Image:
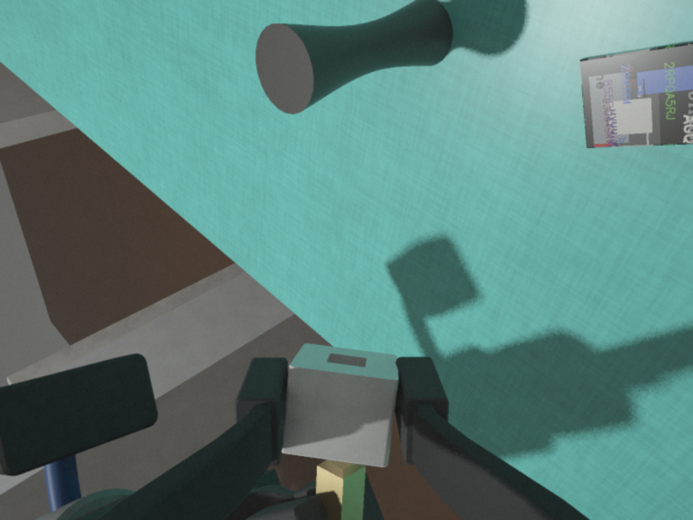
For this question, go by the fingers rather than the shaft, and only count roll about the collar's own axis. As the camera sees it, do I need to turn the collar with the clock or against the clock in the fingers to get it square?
against
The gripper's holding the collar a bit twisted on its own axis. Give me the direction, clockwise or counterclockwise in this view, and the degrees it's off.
Clockwise, 5°
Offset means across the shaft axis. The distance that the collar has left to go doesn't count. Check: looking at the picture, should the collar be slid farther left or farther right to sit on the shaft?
Farther right
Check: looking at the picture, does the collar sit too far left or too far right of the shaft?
Too far left
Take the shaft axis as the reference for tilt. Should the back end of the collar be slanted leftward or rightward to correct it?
It should be slanted leftward.
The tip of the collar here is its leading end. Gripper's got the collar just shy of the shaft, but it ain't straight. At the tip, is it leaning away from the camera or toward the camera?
Toward
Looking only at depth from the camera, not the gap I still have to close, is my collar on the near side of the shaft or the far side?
It's on the near side.
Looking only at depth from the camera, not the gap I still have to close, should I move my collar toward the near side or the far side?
Toward the far side.
